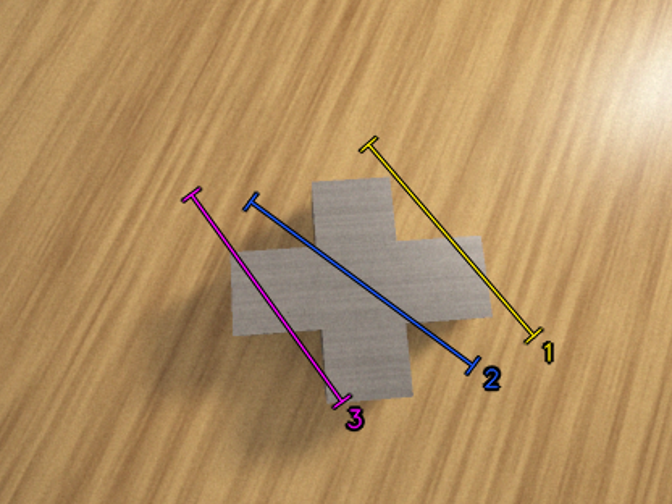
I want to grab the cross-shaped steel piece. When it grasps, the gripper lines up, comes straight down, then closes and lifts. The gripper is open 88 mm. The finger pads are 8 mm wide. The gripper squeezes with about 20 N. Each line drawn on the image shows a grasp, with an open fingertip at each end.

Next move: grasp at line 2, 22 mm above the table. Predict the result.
It's held firmly, and lifts cleanly.
